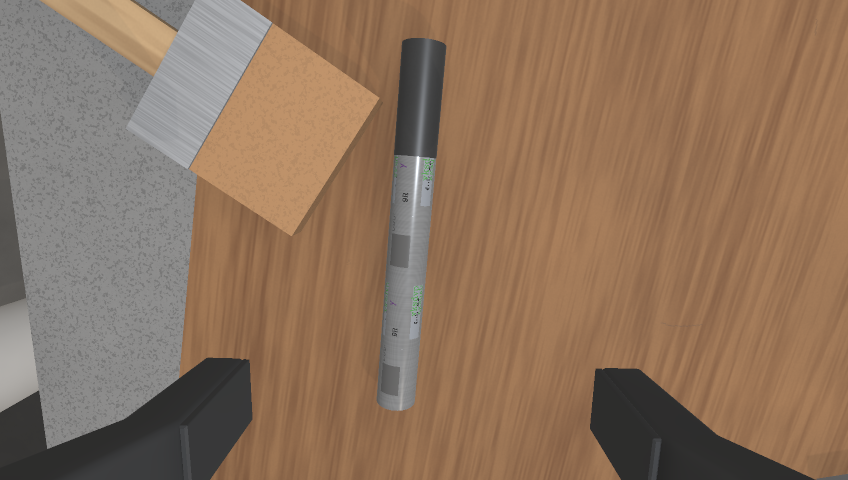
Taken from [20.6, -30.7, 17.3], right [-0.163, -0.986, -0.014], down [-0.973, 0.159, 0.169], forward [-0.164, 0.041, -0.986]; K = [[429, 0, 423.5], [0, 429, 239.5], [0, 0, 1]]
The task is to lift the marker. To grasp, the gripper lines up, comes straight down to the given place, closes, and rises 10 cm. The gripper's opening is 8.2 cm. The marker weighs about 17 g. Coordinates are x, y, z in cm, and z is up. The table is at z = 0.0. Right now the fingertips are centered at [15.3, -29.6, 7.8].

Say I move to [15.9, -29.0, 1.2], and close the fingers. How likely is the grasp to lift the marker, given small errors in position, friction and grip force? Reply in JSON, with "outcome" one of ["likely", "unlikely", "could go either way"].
{"outcome": "could go either way"}
